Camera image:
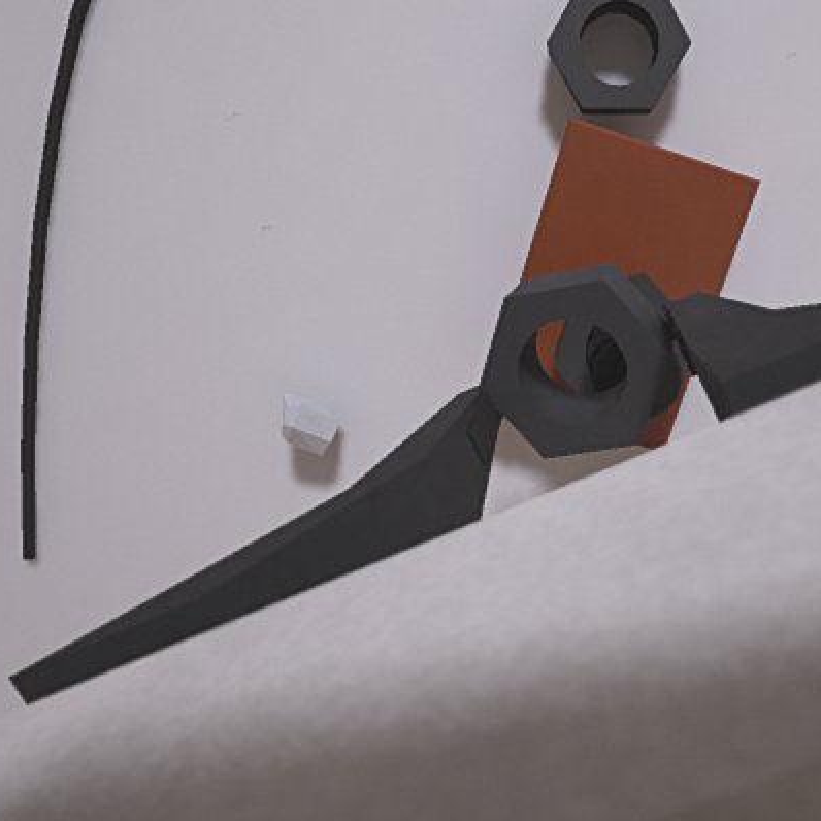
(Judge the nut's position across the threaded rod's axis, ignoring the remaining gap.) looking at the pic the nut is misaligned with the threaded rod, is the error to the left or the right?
to the left
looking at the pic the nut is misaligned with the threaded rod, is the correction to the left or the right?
to the right
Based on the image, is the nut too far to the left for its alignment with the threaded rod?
Yes
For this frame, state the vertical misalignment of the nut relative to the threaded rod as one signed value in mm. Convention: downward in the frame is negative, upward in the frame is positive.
+7.7 mm
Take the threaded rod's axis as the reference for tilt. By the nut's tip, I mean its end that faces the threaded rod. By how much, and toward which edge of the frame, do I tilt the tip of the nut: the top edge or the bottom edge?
6° toward the bottom edge
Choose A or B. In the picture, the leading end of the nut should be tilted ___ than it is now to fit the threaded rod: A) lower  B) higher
A
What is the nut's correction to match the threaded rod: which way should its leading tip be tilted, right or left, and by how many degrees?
Left, 10 degrees
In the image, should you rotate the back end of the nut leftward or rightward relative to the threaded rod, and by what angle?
Rightward, 10°
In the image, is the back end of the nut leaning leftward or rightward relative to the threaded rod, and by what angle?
Leftward, 10°
